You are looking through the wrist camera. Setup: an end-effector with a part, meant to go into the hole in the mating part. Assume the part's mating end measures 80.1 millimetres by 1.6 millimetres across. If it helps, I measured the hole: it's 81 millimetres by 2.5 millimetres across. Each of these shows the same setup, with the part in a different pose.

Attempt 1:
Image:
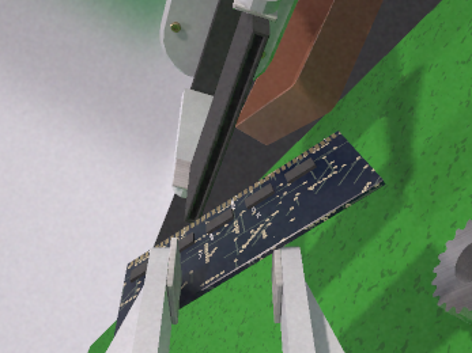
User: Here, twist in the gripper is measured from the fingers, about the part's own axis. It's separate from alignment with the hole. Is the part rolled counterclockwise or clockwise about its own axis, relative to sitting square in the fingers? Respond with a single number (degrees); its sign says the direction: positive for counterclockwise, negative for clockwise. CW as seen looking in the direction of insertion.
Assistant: 32
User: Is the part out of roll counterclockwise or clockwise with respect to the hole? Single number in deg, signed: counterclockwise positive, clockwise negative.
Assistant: -40
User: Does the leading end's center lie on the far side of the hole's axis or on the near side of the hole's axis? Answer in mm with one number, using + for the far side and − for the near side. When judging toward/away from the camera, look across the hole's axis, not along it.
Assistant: 0.8
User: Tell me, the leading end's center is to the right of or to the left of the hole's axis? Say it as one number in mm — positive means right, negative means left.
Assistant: 3.7
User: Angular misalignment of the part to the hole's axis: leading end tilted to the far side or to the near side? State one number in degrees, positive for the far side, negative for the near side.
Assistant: 18
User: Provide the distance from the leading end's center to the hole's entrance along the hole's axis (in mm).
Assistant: 33.4

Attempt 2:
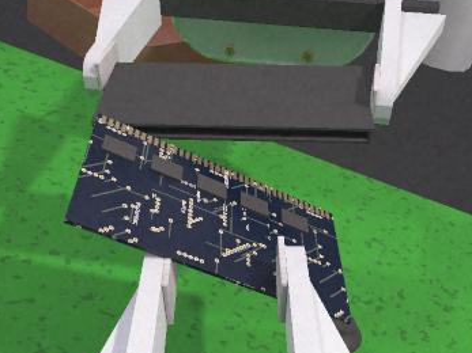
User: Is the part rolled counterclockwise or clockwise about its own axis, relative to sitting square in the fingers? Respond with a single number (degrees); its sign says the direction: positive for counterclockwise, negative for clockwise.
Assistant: -29
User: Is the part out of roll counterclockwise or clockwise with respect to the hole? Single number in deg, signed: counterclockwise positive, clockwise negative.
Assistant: -29
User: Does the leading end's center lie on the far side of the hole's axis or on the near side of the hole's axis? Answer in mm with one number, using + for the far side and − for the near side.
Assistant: 10.2
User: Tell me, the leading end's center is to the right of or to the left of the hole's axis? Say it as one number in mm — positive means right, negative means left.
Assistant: -1.5
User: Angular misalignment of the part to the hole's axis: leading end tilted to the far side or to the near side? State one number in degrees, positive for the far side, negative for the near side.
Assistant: 1
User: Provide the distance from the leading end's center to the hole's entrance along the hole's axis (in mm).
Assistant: 4.2

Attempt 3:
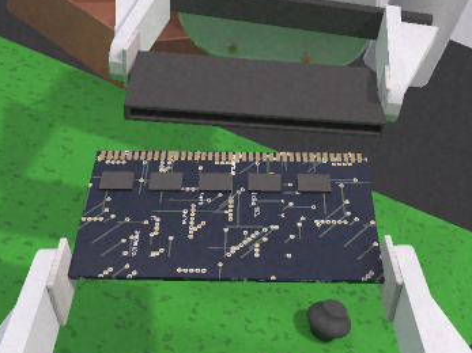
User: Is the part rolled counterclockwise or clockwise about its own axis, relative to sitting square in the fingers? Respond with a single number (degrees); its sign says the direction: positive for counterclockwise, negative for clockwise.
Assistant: 0
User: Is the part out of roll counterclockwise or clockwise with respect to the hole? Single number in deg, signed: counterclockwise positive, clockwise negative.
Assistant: 5
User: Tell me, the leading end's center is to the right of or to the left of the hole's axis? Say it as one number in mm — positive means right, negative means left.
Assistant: -8.0
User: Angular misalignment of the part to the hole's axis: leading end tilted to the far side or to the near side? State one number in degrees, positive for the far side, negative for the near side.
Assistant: -10
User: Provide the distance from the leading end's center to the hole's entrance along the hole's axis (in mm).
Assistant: 17.5

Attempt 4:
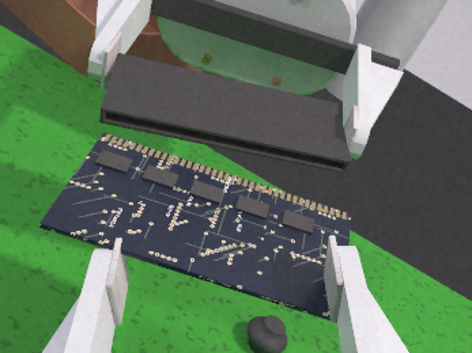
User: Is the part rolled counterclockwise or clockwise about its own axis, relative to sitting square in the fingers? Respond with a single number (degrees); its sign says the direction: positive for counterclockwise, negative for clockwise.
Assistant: -16
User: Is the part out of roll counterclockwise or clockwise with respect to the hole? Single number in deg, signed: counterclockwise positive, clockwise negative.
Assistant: 0
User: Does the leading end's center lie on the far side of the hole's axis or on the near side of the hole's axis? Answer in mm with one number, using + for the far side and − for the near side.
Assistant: -0.1
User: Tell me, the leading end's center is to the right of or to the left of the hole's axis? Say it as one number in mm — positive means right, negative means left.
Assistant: -0.3
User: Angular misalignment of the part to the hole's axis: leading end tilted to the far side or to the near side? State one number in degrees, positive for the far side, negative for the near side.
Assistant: 3
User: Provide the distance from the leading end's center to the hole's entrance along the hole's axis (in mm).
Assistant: 17.7
